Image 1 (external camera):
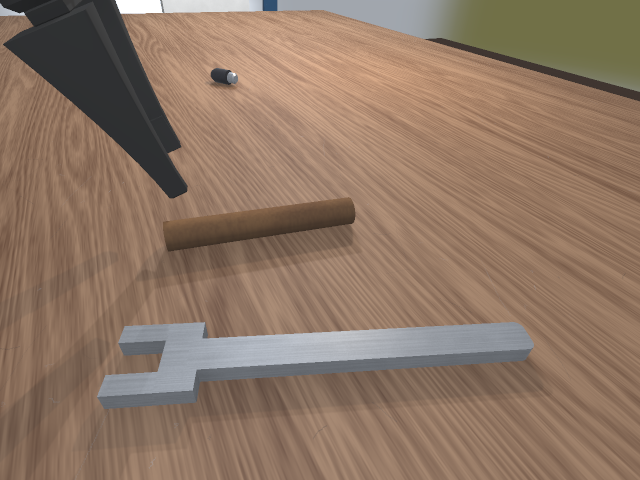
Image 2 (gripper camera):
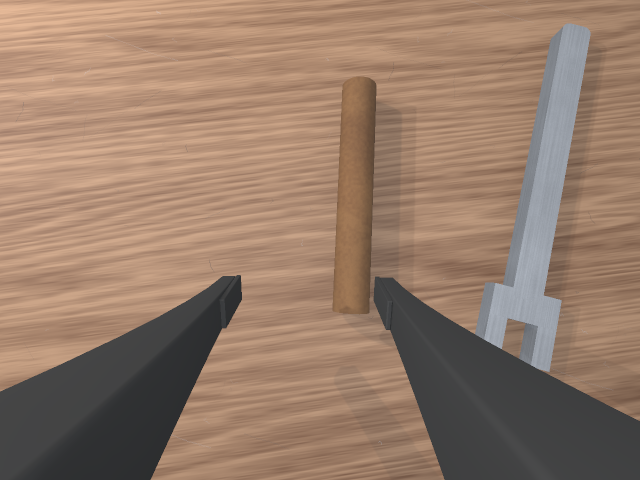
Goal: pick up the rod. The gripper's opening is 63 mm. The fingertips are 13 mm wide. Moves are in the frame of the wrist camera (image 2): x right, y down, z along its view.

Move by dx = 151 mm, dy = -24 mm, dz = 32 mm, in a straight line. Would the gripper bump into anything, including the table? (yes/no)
no
